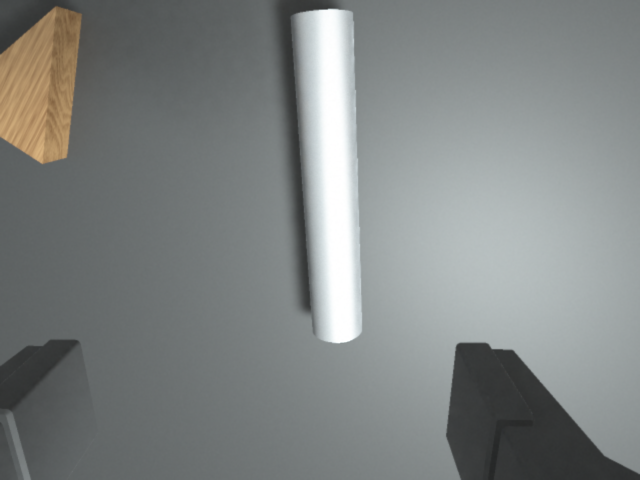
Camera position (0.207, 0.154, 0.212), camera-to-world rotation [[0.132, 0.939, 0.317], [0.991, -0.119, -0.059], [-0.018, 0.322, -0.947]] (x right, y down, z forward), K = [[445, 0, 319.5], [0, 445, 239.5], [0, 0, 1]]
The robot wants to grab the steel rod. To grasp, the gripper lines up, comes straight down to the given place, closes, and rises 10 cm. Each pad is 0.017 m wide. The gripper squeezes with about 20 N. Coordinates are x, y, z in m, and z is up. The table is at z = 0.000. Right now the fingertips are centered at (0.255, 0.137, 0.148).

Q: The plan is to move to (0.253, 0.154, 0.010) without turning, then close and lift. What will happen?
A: It's held firmly, and lifts cleanly.

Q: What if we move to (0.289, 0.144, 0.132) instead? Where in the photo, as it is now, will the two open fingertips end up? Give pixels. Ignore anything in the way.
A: (198, 465) and (467, 468)
